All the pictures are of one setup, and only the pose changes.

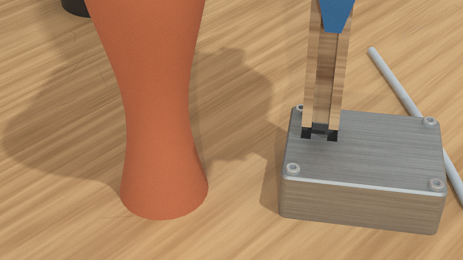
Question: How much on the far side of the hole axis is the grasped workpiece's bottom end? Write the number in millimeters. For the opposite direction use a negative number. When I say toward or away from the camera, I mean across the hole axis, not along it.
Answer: 0.1

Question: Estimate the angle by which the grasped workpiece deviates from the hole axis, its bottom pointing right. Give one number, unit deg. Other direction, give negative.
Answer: 0
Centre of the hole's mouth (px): (319, 128)
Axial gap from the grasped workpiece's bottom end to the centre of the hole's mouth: 6.6 mm

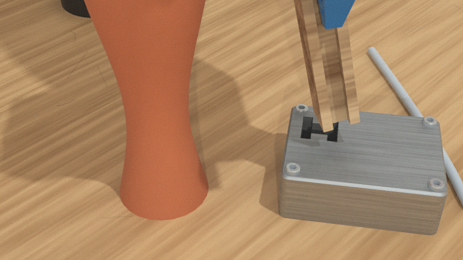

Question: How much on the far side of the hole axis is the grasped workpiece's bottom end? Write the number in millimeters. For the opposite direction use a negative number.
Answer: -6.8

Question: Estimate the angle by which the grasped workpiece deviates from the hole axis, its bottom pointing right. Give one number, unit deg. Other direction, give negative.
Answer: 12
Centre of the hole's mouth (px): (319, 128)
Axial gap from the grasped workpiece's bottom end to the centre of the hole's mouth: 13.2 mm

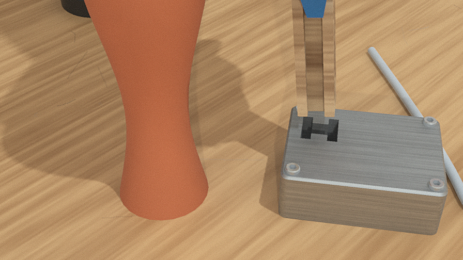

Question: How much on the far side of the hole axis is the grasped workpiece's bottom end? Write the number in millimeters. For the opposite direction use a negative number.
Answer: 4.4

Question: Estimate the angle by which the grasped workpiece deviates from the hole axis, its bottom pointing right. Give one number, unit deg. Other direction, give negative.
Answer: 6
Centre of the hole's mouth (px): (319, 128)
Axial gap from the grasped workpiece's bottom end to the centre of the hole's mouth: 10.1 mm

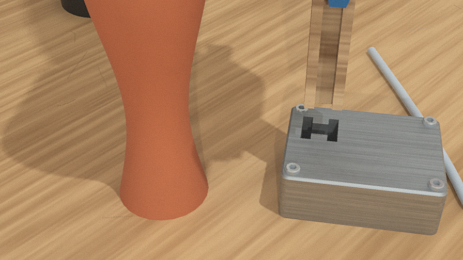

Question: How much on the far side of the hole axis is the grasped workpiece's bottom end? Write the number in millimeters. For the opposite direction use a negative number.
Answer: -2.3

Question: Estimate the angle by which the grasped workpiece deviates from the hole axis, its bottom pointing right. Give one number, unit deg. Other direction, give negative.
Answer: 0
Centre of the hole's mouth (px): (319, 128)
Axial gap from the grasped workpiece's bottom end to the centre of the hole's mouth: 20.0 mm

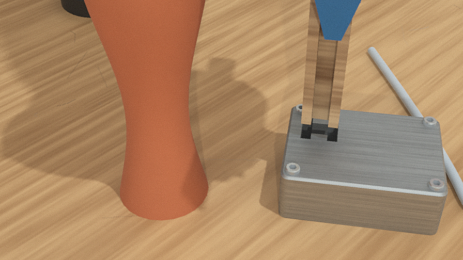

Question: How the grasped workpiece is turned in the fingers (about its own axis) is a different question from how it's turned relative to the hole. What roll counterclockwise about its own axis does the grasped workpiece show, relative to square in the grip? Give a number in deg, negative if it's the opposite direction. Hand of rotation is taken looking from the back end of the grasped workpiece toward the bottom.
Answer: -2

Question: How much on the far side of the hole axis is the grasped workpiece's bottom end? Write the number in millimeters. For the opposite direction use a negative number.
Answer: -0.1
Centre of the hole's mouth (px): (319, 128)
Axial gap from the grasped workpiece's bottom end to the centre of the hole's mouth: 9.3 mm

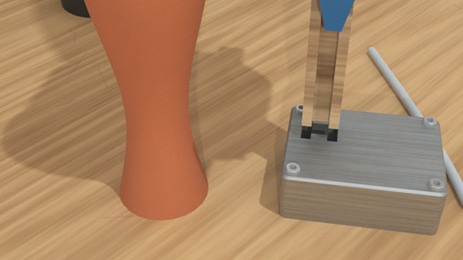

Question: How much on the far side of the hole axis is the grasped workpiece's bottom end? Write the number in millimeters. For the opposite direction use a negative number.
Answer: 0.0

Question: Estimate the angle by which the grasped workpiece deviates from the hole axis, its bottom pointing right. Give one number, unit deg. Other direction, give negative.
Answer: 0
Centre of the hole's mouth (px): (319, 128)
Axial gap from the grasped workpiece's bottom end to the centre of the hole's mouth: 7.3 mm

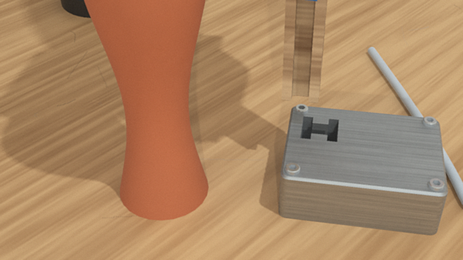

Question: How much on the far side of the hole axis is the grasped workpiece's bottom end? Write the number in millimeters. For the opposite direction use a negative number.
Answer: 7.1

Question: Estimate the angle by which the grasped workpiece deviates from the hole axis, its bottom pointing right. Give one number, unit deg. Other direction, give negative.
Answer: 1
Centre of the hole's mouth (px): (319, 128)
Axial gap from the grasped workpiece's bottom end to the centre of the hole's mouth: 16.6 mm

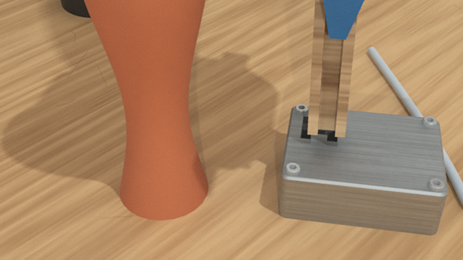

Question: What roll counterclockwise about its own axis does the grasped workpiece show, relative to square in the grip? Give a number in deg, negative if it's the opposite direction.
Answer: 0

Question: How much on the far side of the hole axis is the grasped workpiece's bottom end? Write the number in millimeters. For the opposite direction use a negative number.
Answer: -5.7

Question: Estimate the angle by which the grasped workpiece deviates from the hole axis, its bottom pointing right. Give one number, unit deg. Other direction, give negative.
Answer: 1
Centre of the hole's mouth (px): (319, 128)
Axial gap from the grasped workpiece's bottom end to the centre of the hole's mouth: 6.8 mm
